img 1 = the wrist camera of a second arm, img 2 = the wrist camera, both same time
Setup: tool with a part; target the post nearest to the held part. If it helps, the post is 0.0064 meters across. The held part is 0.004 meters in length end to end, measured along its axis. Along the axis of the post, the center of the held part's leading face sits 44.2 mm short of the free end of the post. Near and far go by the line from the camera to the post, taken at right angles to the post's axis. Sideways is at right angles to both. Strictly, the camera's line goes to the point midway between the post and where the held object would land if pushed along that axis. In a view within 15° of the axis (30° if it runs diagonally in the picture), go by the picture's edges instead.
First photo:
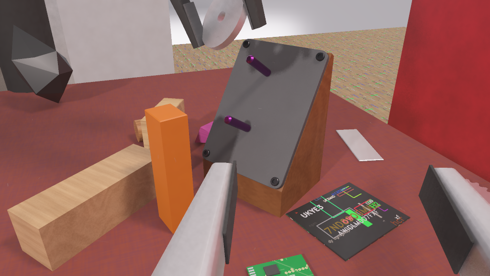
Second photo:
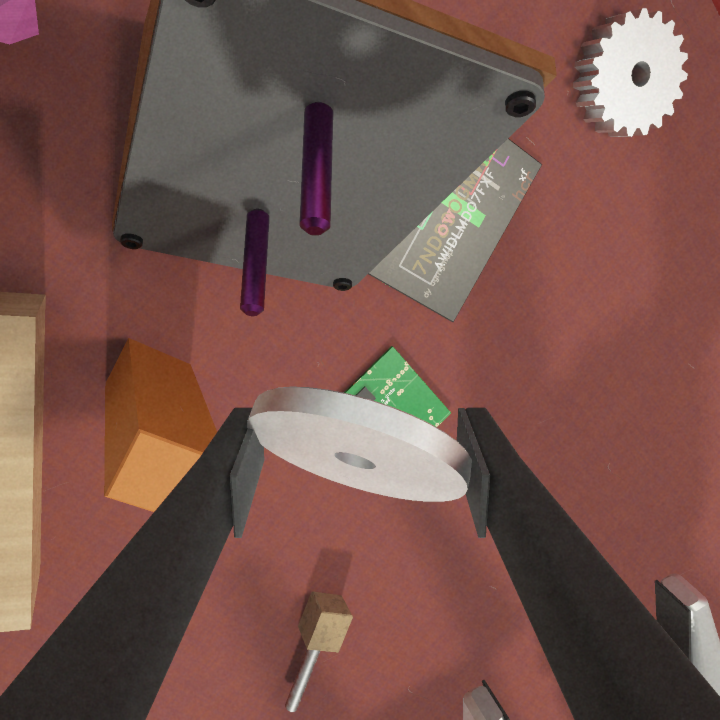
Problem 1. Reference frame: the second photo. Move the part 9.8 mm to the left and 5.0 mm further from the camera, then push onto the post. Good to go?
No. Tilt the part's rear end 16.3 deg to the right and 4.5 deg further from the camera, pivoting on its leading end. Then make that move, and push it straight on.
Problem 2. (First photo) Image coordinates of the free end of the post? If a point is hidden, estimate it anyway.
[248, 58]
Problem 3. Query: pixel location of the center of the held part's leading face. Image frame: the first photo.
[226, 19]
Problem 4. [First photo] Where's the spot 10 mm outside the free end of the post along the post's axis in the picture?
[241, 52]
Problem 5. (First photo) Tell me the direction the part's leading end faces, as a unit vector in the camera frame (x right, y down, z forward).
[0.73, 0.24, 0.64]
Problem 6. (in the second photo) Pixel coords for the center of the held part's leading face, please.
[362, 437]
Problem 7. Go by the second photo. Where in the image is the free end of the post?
[314, 231]
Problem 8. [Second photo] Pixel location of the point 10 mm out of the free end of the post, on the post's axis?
[313, 274]
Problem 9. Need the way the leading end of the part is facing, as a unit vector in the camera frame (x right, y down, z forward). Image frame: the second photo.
[0.28, -0.87, 0.40]
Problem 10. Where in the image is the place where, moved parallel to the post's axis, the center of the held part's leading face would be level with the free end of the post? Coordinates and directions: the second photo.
[363, 219]
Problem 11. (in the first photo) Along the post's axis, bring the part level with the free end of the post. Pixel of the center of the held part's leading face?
[260, 49]
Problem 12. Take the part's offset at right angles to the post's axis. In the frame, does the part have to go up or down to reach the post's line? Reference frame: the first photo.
It has to go down in the frame.
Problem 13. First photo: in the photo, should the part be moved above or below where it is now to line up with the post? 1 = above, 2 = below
2
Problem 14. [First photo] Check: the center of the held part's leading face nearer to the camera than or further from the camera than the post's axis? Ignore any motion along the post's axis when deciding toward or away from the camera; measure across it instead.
Nearer
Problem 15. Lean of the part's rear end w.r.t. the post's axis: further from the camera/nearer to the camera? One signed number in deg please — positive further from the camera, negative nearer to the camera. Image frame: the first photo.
14.8
